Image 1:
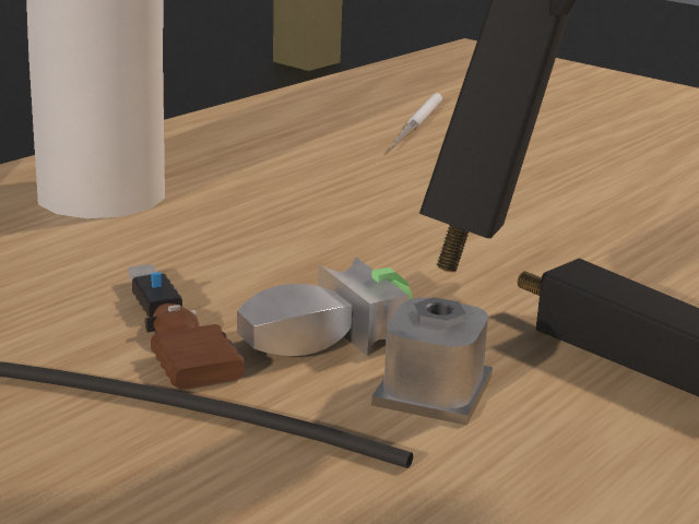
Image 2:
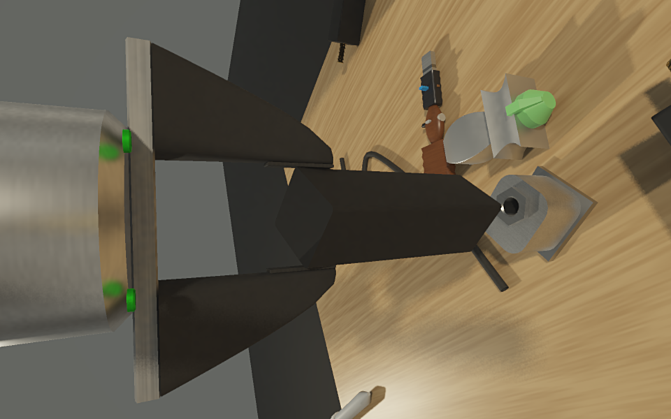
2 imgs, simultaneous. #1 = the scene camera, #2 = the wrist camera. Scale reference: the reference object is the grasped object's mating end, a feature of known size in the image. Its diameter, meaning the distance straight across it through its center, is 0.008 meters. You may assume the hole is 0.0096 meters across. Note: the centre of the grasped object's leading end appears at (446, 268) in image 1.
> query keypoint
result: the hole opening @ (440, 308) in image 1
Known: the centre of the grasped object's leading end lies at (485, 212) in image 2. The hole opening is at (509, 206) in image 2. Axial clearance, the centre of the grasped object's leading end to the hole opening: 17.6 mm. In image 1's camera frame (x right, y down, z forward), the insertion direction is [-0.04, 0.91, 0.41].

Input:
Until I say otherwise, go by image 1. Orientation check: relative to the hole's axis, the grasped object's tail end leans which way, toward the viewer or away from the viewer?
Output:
away
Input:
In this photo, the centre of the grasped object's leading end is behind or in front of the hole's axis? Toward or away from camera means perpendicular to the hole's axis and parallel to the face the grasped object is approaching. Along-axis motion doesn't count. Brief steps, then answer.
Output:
Image 1: tip at (446, 268), hole at (440, 308)
Image 2: tip at (485, 212), hole at (509, 206)
Let g be the gap along the axis, d the offset away from image 1's camera, and s the offset to the right in image 1
s ≈ 1.2 mm
In image 1 it looks 14.8 mm out along the axis: 0.9 g + 0.43 d = 14.8
In image 2 it looks 2.8 mm across the axis (down is positive): -0.92 d + 0.38 s = 2.8
Solving: g = 17.7 mm, d = -2.5 mm
Answer: in front
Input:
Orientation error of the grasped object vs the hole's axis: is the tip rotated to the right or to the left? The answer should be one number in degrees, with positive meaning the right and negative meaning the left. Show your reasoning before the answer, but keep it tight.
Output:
Tip at (446, 268)
50 mm back along its center line: (488, 139)
If it were straight, that would be at (456, 137)
The difference has a component of 32.3 px to the right
At about 2.87 px/mm, that's 32.3 / 2.87 = 11.3 mm
Its tail end leans asin(11.3 / 50) = 13° that way, so its tip points to the left
Answer: -13
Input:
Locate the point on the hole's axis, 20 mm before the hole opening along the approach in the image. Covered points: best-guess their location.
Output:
(443, 259)
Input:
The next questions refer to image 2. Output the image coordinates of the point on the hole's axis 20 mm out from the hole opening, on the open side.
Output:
(481, 206)
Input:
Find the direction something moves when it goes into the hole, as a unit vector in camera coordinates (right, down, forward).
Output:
[0.91, -0.02, 0.42]
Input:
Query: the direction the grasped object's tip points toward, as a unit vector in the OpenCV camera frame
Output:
[0.78, -0.02, 0.63]
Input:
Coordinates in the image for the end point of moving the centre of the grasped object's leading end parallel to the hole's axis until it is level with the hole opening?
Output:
(510, 211)
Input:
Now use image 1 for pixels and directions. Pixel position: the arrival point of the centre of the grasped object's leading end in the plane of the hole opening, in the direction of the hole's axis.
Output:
(442, 311)
